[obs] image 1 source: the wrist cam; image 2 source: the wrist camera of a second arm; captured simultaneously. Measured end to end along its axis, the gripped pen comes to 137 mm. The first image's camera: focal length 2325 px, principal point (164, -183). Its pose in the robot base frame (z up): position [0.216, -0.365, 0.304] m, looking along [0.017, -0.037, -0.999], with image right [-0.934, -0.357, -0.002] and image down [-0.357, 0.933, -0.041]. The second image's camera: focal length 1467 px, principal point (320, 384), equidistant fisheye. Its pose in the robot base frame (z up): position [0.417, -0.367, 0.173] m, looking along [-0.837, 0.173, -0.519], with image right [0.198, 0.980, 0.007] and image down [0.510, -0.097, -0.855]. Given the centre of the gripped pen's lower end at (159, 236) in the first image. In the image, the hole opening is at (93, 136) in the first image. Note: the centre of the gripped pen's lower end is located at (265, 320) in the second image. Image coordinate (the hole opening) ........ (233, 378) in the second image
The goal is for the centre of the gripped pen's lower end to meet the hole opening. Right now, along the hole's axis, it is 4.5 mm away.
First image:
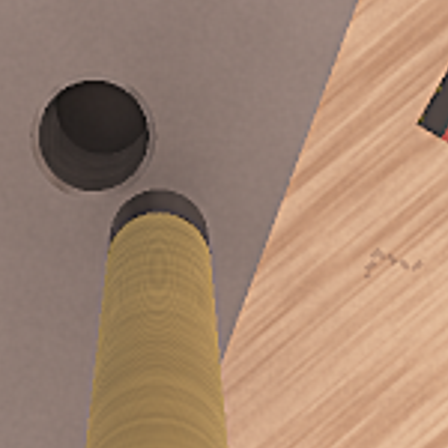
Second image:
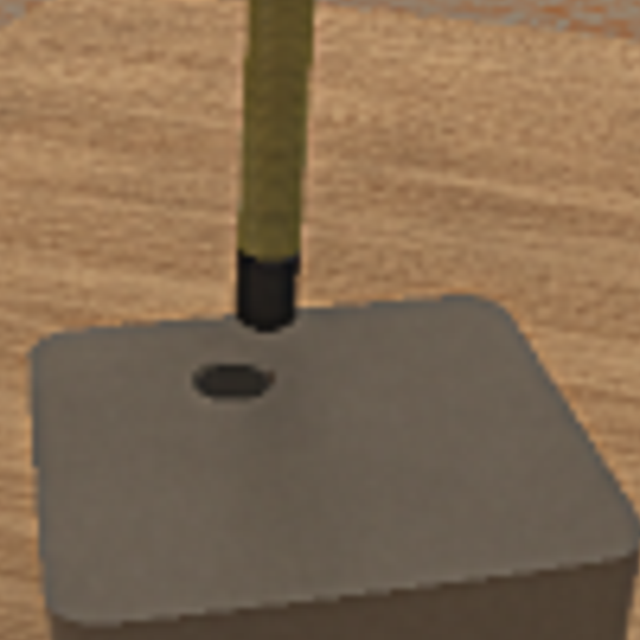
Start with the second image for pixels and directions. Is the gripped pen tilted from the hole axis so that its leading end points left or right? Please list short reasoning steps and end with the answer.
Leading end at (265, 320)
50 mm back along its center line: (280, 31)
If it were straight, that would be at (261, 34)
The difference has a component of 18.3 px right
At about 6.53 px/mm, that's 18.3 / 6.53 = 2.8 mm
Its tail end leans asin(2.8 / 50) = 3° that way, so its leading end points left
Final answer: left

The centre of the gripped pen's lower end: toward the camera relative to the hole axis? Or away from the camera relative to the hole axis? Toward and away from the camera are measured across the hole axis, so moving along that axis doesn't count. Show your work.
Leading end at (265, 320), hole at (233, 378)
Gap along the axis ≈ 4.5 mm
Pushed straight in, it lands at (265, 343)
Its miss has a component of 34.3 px away from the camera
Scale that way ≈ 3.05 px/mm
Offset = 34.3 / 3.05 = 11.2 mm
Final answer: away

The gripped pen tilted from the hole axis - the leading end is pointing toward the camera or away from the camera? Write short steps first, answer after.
If it were straight, the gripped pen would be seen about 61° from end-on
It's seen about 63° from end-on
Its tail end leans 63 - 61 = 2° away from the camera, so its leading end points toward the camera
Final answer: toward

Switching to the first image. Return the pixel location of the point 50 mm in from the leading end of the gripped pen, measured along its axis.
(157, 357)

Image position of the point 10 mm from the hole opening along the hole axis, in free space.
(90, 145)

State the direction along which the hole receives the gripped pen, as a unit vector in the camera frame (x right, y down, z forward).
[0.00, 0.04, 1.00]

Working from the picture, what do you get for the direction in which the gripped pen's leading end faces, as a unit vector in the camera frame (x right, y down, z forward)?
[0.00, -0.03, 1.00]

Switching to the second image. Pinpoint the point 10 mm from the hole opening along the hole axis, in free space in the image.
(232, 324)

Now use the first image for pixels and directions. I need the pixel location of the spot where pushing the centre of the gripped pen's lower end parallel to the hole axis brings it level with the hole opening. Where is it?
(159, 230)

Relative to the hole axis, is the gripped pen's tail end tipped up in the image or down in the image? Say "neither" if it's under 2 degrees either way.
down

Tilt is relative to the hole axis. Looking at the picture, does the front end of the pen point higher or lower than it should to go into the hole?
higher
